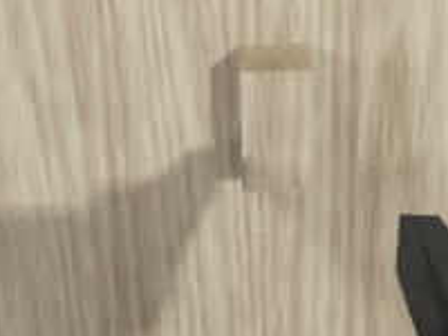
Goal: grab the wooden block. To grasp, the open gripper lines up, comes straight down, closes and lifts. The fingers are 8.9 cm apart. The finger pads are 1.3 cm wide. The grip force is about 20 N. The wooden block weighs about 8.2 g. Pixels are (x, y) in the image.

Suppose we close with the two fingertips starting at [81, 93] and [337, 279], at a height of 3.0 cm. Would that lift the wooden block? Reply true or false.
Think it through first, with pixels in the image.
Way in: clear.
Between the pads: nothing. They close 1.1 cm short of it.
Answer: false
